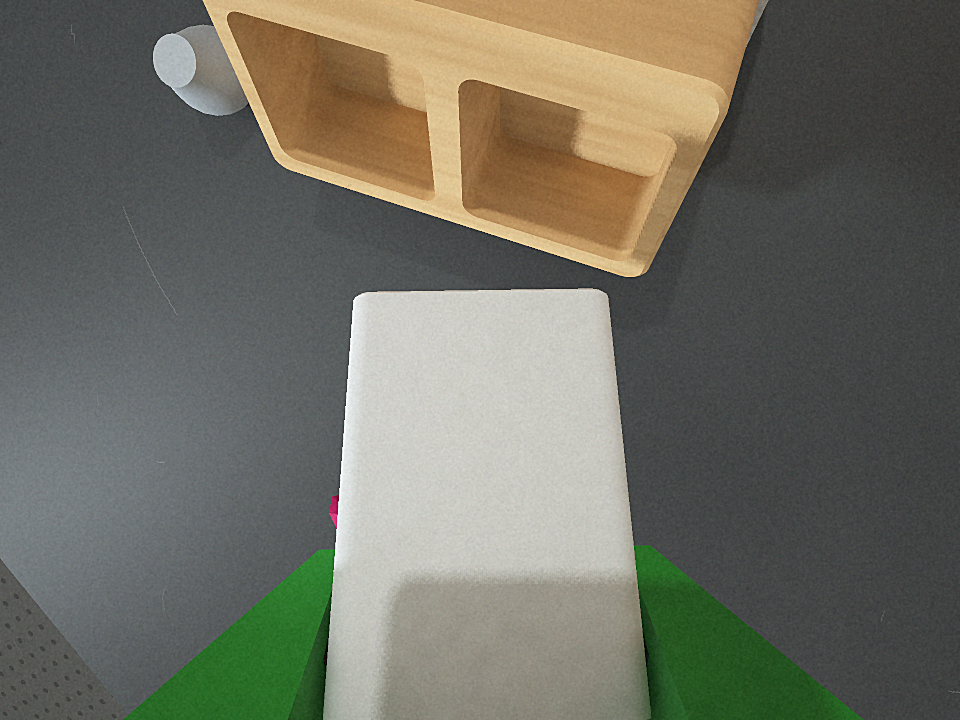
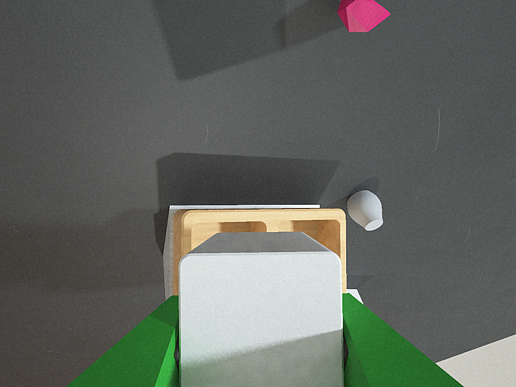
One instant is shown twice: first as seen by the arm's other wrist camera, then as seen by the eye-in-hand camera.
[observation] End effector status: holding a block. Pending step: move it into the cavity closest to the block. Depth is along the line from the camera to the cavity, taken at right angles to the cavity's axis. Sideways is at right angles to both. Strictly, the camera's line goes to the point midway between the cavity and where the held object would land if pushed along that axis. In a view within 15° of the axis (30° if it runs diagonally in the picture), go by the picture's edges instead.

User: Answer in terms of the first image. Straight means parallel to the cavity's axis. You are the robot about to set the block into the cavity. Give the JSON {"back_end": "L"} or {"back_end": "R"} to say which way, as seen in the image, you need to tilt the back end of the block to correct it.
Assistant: {"back_end": "L"}
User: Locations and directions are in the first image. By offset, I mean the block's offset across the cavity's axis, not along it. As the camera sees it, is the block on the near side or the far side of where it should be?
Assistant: the near side
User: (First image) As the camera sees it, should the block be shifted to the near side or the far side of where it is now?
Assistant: the far side
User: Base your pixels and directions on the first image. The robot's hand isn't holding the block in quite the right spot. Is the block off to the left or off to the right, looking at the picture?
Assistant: It's off to the left.
